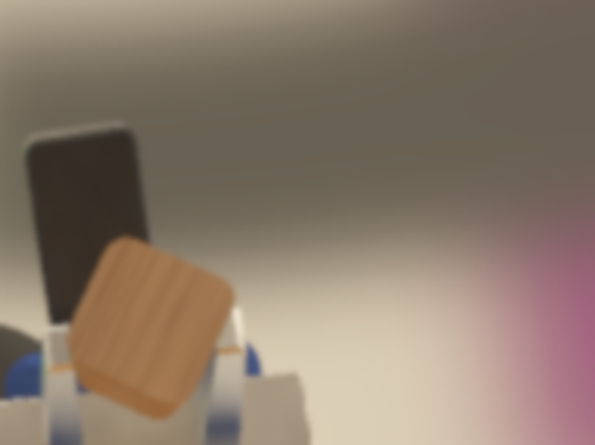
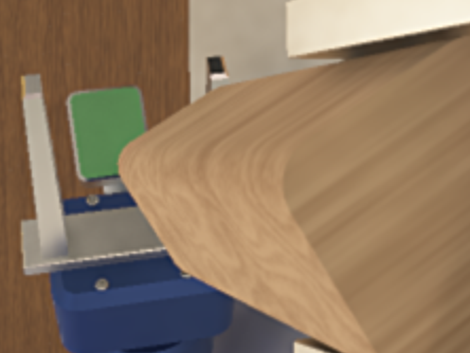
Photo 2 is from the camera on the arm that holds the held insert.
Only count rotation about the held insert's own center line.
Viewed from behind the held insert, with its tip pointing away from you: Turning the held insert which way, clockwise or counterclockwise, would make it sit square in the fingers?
clockwise
